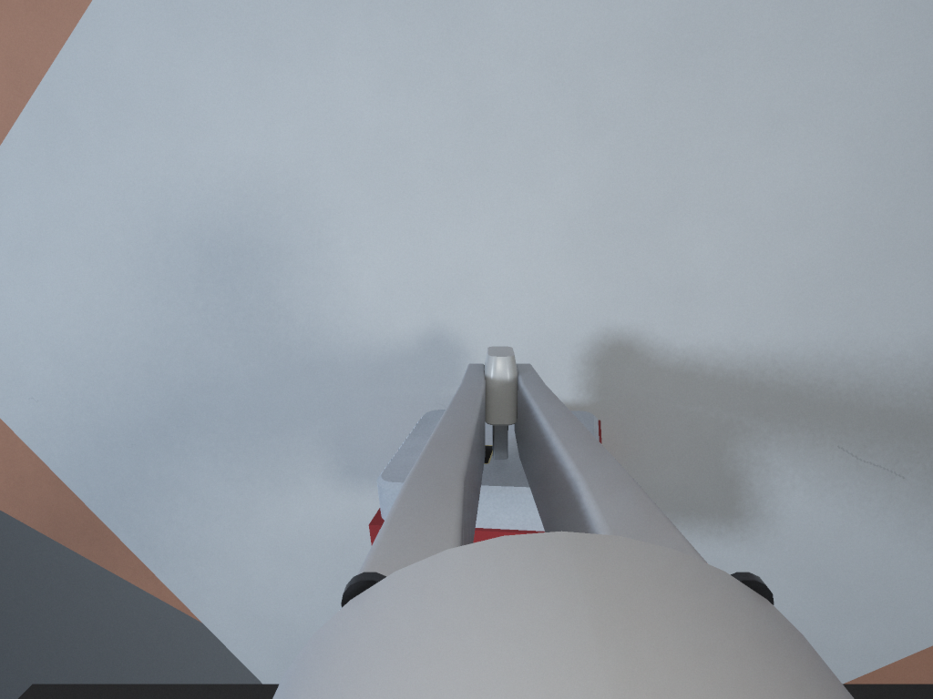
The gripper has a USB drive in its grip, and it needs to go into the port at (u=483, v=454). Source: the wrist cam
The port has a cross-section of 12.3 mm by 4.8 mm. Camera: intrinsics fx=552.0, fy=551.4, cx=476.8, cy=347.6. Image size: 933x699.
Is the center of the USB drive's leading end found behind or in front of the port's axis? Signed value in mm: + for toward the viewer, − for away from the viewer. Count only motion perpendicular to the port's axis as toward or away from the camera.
2.2
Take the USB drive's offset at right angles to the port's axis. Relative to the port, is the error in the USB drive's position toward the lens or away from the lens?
Toward the lens
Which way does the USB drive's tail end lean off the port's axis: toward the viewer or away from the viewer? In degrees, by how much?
Away, 3°
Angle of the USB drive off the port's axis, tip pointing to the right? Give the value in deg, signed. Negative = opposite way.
-4
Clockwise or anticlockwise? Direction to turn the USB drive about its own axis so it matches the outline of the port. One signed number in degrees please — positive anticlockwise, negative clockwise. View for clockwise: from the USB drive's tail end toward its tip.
-11
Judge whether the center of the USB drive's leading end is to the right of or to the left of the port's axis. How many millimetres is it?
Right, 5.2 mm
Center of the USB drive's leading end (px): (499, 451)
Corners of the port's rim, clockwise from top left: (480, 445), (494, 446), (487, 463), (472, 462)
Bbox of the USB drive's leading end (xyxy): [492, 444, 507, 459]
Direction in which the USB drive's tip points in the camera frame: [0.00, 0.98, 0.21]
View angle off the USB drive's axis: 67°
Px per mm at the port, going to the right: 3.1
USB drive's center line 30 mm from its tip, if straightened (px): (494, 362)
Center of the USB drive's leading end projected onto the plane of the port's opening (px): (500, 456)
